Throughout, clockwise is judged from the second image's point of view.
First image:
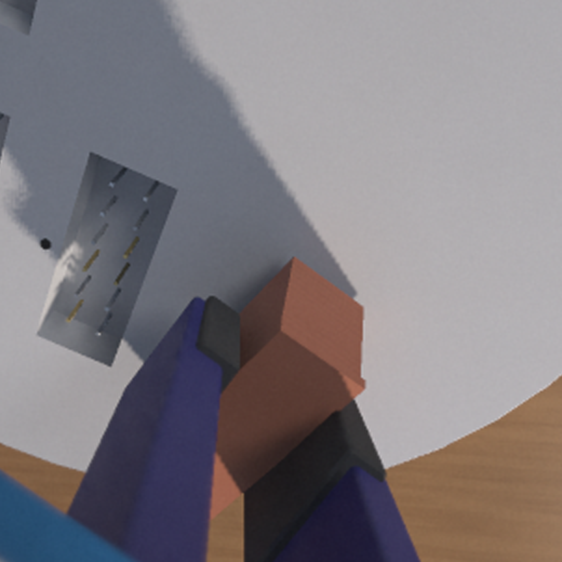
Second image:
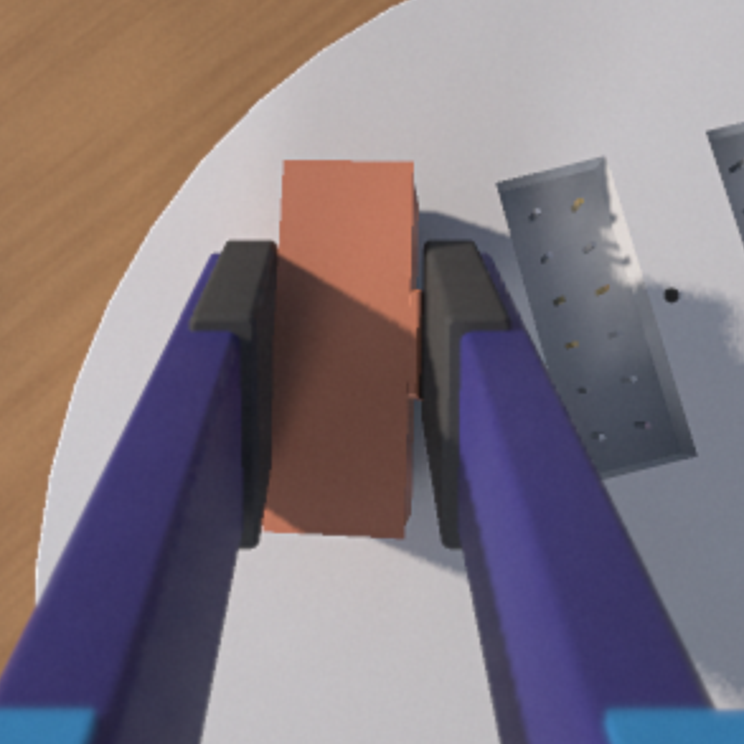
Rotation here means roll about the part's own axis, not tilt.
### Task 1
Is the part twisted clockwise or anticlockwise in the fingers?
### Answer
clockwise
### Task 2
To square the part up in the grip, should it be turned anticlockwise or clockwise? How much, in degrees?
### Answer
2° anticlockwise
